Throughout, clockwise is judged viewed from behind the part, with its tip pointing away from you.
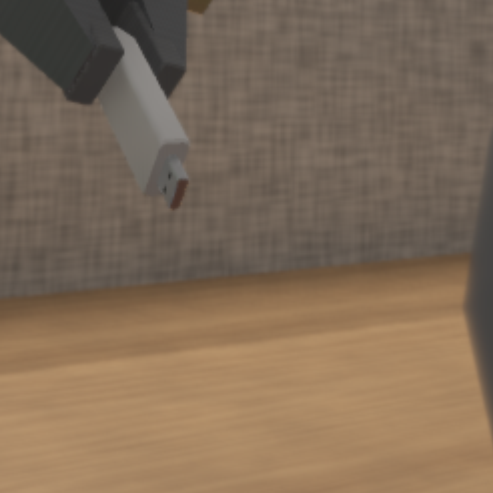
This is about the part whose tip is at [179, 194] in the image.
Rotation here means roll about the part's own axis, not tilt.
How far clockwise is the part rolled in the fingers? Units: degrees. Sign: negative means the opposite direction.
+16
